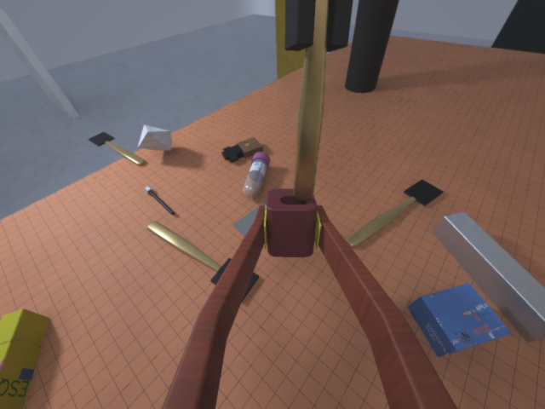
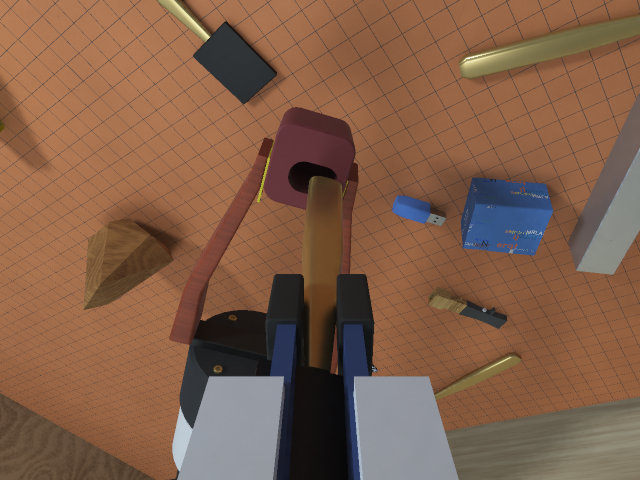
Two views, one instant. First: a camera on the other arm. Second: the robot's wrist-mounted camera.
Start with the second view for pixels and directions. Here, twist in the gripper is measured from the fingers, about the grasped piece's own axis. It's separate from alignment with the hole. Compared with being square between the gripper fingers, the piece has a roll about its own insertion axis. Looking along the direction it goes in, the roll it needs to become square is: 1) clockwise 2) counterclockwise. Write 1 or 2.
2
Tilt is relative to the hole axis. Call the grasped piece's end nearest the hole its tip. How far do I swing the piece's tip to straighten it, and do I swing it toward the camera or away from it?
6.9°, away from the camera
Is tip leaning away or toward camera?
toward
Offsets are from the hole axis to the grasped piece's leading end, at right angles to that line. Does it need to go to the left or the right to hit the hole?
left
